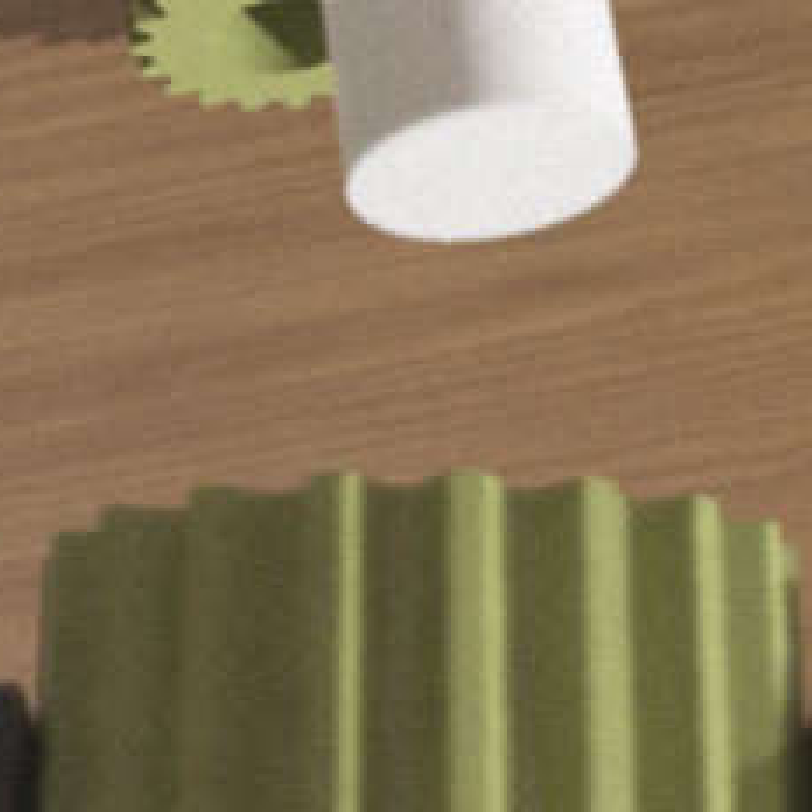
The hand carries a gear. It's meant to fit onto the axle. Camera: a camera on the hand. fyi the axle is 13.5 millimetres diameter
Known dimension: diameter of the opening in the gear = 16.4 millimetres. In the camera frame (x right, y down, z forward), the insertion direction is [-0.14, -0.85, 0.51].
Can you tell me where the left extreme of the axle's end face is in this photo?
[348, 196]
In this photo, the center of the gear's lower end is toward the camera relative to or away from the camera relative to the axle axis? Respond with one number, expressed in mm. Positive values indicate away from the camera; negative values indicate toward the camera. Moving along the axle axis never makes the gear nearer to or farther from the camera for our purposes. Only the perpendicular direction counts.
+2.9
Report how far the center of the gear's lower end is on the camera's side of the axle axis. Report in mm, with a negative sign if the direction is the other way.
-2.9
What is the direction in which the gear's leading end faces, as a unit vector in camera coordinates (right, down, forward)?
[-0.01, -0.91, 0.42]
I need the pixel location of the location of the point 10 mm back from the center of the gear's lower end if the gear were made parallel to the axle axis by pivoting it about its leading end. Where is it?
[451, 789]
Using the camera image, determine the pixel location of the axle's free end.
[492, 174]
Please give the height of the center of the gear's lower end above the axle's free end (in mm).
17.0 mm
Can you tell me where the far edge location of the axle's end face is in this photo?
[498, 235]
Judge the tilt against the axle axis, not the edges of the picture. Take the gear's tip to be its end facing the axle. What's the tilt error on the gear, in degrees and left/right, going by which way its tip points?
7.9° right
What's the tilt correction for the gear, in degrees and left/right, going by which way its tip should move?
7.9° left
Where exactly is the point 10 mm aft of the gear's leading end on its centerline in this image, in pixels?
[420, 796]
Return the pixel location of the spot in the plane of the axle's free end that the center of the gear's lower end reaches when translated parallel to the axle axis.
[373, 219]
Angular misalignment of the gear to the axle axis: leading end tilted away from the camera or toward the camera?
toward
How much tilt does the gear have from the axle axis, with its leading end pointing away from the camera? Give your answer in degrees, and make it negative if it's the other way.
-5.8
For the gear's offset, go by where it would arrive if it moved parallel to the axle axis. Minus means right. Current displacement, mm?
5.8 mm
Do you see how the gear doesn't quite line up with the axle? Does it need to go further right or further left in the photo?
It needs to go further right.
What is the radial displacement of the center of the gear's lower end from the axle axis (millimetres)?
6.5 mm
